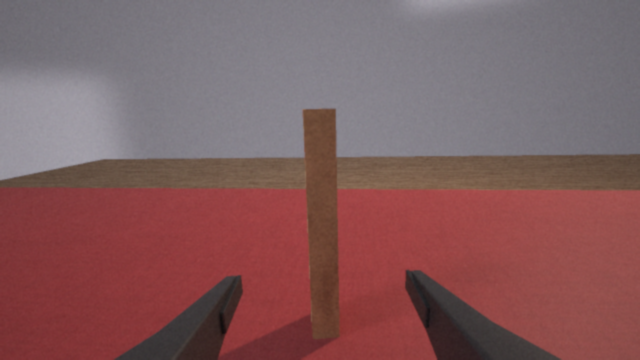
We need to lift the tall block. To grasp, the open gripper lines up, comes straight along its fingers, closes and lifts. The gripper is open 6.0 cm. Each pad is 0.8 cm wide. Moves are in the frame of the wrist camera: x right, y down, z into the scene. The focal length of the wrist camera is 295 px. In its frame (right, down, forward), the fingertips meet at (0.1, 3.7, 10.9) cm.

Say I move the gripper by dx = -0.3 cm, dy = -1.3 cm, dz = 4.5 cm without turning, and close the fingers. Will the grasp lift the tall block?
Yes

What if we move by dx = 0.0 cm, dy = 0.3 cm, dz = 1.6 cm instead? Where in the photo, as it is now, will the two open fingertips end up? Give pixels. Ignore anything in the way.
(252, 277) and (394, 273)

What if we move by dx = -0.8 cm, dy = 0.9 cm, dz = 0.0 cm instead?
(219, 308) and (382, 303)

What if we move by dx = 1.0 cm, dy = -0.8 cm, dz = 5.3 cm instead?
(286, 234) and (395, 231)

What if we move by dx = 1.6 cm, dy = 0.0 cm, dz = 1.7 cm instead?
(289, 269) and (430, 265)

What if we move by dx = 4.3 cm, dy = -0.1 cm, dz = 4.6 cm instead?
(346, 251) and (460, 247)

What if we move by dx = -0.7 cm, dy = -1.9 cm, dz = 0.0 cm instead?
(222, 231) and (385, 226)

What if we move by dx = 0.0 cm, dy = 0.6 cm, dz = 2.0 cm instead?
(254, 280) and (391, 276)

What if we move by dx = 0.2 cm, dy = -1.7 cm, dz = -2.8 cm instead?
(221, 256) and (441, 249)
